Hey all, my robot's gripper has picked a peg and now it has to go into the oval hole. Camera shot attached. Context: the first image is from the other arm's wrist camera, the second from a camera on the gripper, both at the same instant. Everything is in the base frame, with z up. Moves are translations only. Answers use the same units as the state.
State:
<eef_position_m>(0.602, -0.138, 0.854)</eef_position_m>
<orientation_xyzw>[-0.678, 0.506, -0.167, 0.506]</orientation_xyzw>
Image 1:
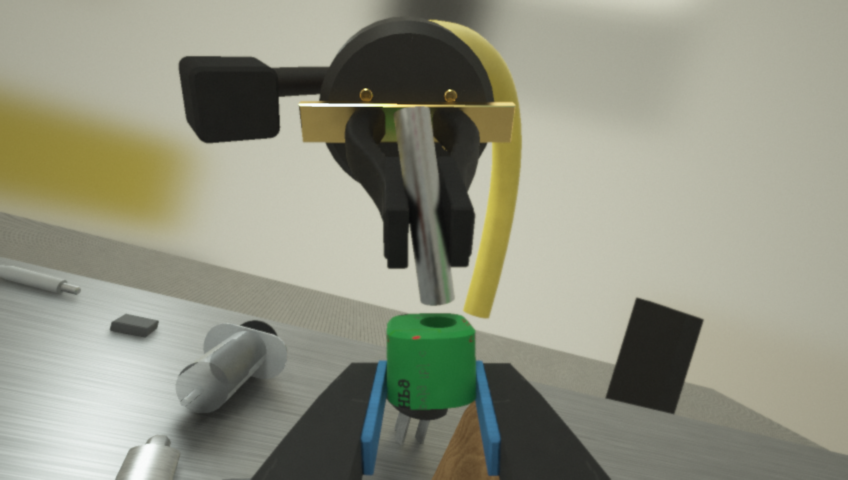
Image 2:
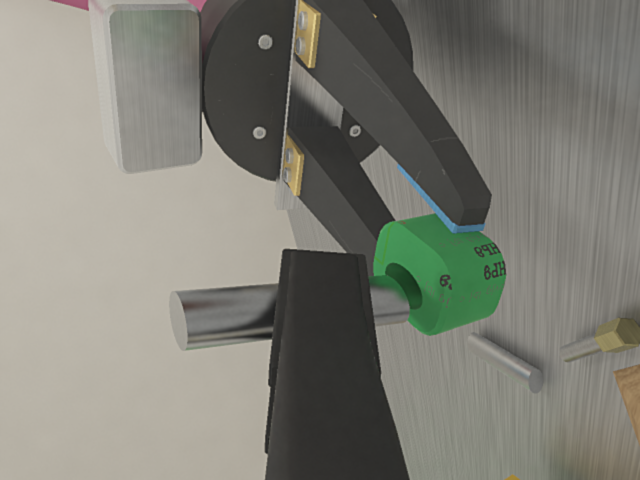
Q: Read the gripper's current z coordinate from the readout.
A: 0.854
